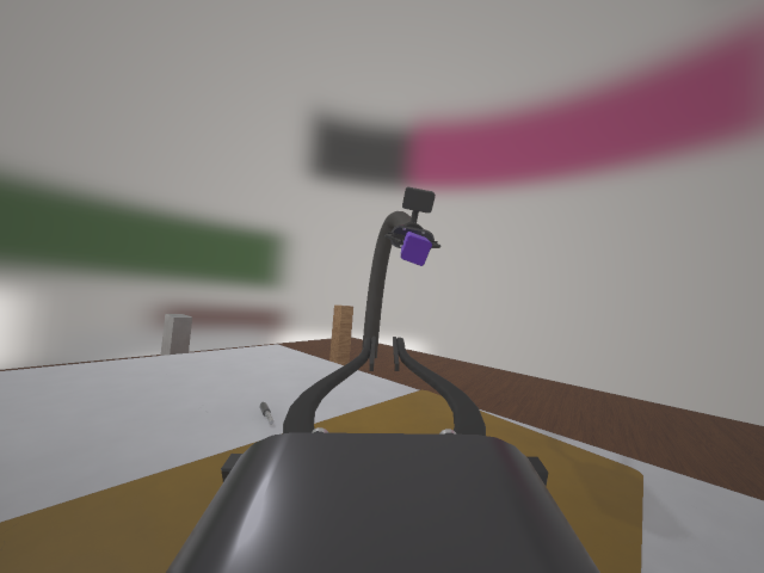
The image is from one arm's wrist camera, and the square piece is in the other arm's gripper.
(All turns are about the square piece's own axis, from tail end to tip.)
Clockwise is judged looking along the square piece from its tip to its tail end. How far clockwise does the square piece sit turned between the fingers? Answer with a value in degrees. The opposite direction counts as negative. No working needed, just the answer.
9

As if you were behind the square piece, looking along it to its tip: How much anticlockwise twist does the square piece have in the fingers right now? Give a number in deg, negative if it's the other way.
9
